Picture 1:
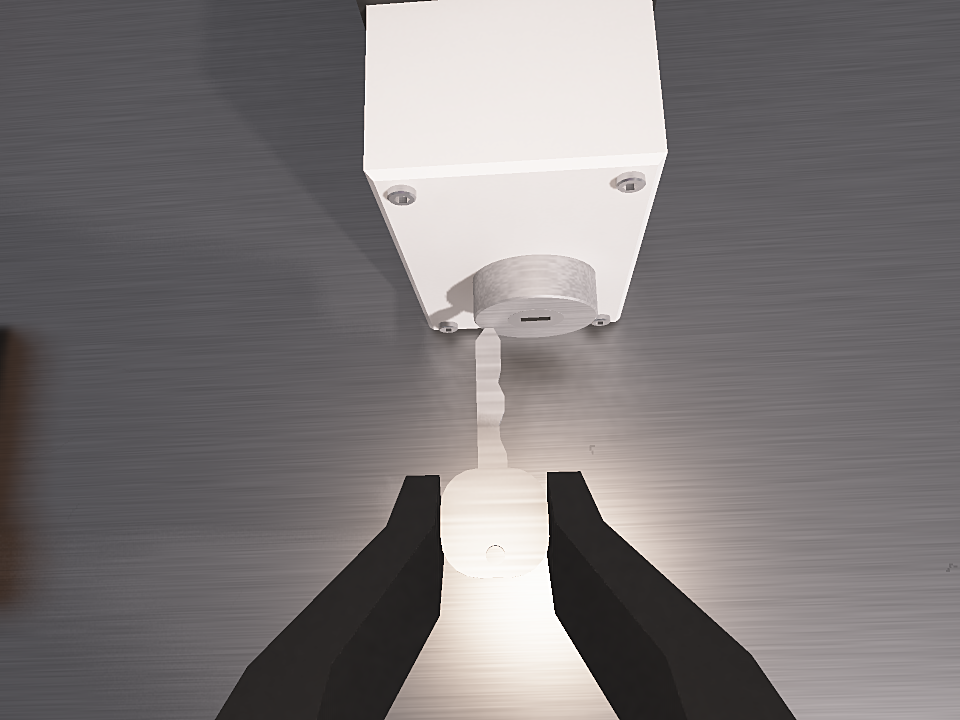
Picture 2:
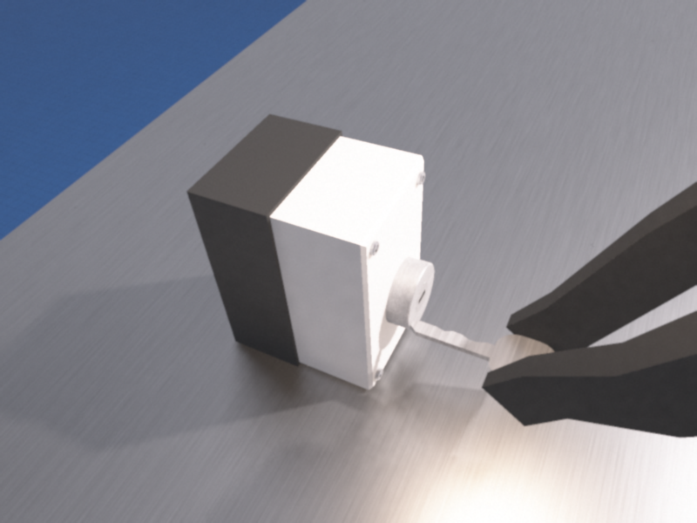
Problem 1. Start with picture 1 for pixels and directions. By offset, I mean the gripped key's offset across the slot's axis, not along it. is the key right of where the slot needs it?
no

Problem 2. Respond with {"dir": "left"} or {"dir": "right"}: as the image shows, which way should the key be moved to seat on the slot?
{"dir": "right"}

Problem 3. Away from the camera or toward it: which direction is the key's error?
Away from the camera.

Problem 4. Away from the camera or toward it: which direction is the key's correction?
Toward the camera.
